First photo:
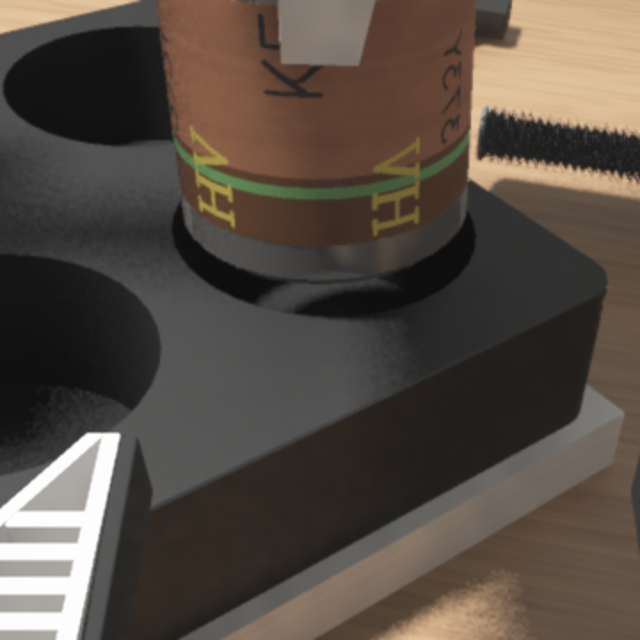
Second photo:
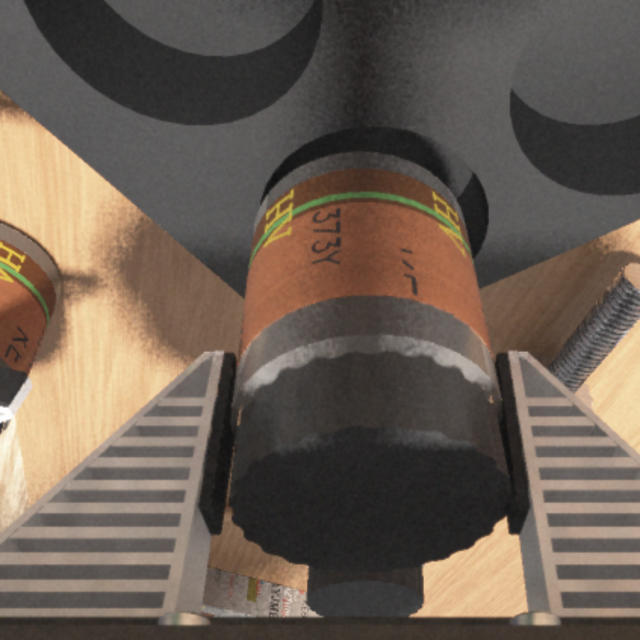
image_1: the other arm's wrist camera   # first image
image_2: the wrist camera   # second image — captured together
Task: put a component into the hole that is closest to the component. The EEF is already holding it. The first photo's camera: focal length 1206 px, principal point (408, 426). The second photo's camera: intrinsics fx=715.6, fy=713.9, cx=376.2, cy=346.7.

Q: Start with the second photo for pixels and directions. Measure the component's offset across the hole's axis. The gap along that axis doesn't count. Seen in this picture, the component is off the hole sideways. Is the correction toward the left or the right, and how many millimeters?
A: Toward the right, 3 mm
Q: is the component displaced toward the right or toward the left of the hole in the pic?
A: toward the left
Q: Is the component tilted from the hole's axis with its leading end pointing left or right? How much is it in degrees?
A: left, 2°
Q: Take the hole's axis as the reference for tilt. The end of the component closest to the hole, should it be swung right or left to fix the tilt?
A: It should be swung right.
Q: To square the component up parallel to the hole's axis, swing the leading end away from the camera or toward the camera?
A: toward
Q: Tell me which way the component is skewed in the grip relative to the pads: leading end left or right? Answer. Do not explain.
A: left
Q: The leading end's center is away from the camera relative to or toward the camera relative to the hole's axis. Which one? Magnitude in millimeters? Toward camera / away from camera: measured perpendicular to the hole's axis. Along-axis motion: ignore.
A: 0 mm
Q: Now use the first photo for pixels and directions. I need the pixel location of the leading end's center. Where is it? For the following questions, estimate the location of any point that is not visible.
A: (326, 214)
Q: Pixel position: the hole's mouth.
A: (325, 225)
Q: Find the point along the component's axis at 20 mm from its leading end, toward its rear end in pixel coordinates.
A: (321, 84)
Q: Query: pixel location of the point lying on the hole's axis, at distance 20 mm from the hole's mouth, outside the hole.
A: (328, 102)
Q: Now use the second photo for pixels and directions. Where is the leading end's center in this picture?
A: (359, 238)
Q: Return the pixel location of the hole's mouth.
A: (374, 226)
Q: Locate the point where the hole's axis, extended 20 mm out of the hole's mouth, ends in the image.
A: (373, 299)
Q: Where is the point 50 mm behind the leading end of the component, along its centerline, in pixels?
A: (368, 450)
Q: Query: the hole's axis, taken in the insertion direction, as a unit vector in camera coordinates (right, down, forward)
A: [0.00, -0.77, 0.64]
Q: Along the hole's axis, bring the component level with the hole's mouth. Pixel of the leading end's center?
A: (360, 225)
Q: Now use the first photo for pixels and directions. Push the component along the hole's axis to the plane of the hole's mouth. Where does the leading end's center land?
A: (325, 235)
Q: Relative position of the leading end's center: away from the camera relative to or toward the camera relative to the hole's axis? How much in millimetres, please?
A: toward, 3 mm
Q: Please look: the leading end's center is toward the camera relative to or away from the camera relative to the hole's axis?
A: toward
